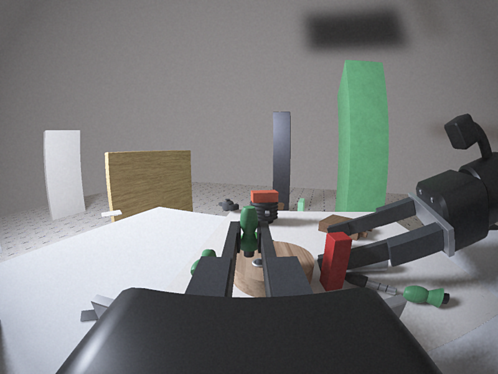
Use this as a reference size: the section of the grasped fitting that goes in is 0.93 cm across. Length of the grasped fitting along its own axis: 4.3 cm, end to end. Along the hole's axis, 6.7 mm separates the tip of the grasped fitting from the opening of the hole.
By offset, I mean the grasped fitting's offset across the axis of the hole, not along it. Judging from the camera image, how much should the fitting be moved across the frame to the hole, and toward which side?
9.9 mm toward the right

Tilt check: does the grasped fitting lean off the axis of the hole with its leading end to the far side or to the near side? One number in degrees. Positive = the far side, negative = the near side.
0.0

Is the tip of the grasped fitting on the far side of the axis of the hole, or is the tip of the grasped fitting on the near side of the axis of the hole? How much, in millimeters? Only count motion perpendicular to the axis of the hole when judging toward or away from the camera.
Near side, 0.5 mm

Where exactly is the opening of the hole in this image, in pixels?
(260, 261)

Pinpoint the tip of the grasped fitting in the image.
(249, 255)

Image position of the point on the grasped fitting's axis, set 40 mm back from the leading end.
(249, 210)

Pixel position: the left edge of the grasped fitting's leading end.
(243, 255)

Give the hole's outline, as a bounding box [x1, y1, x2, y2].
[254, 258, 266, 264]

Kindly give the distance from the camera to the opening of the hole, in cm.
18.1 cm

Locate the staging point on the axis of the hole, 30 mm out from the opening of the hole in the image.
(261, 230)

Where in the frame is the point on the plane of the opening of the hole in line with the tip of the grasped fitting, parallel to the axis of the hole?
(249, 261)

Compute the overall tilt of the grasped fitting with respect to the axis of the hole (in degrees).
0.0°
